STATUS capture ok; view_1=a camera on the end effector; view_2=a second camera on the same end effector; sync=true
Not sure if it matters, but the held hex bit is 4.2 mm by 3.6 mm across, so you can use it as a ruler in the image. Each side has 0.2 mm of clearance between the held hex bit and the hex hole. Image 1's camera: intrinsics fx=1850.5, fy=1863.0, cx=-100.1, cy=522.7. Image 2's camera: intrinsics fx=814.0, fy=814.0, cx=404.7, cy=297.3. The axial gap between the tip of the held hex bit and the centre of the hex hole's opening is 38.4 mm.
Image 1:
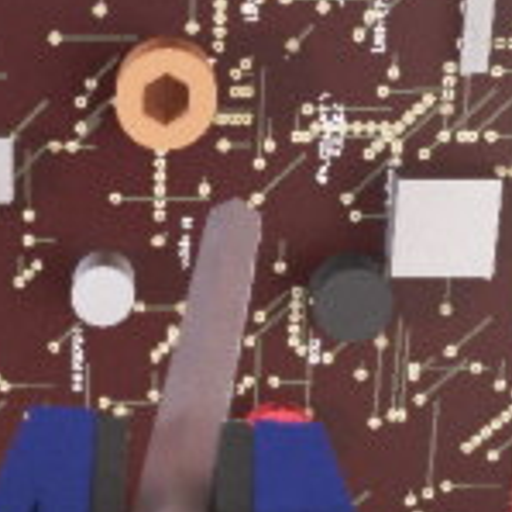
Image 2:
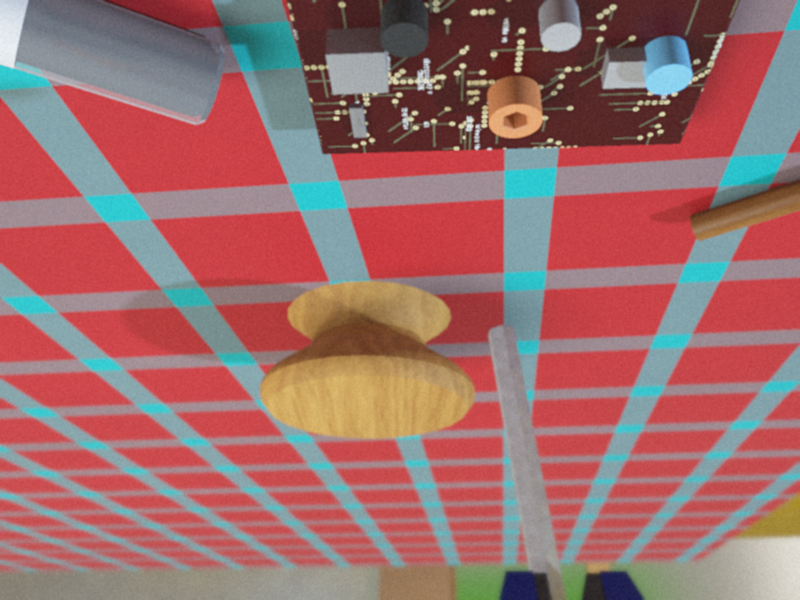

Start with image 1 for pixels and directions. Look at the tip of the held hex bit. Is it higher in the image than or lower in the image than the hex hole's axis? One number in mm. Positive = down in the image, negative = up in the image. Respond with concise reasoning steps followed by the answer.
Tip at x=234, y=224, hex hole at x=166, y=100
Gap along the axis ≈ 38.4 mm
Pushed straight in, it lands at x=217, y=103
Its miss has a component of 1.7 px down in the image
Scale that way ≈ 11.32 px/mm
Offset = 1.7 / 11.32 = 0.2 mm
Answer: 0.2
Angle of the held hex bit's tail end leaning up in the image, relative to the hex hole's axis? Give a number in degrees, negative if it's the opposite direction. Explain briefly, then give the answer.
Tip at x=234, y=224
30 mm back along its center line: x=196, y=399
If it were straight, that would be at x=256, y=376
The difference has a component of 27.6 px down in the image
At about 16.79 px/mm, that's 27.6 / 16.79 = 1.6 mm
Its tail end leans asin(1.6 / 30) = 3° that way, so its tip points up in the image
Answer: -3
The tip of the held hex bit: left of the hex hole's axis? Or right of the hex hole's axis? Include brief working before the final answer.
Tip at x=234, y=224, hex hole at x=166, y=100
Gap along the axis ≈ 38.4 mm
Pushed straight in, it lands at x=217, y=103
Its miss has a component of 50.9 px right
Scale that way ≈ 11.33 px/mm
Offset = 50.9 / 11.33 = 4.5 mm
Answer: Right
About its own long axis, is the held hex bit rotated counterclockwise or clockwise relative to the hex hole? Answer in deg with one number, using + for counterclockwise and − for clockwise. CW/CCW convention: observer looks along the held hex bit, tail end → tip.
-3
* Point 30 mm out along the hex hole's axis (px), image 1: x=169, y=189
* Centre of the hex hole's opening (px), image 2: x=515, y=121
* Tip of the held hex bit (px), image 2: x=500, y=330
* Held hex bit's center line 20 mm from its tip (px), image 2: x=524, y=461
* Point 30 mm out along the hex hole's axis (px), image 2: x=527, y=280
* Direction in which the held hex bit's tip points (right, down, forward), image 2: [-0.11, -0.87, 0.49]
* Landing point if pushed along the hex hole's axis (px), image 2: x=488, y=121
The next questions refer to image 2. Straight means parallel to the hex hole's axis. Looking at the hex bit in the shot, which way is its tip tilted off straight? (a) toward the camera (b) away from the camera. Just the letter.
b
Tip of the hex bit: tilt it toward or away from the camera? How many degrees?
Toward, 2°
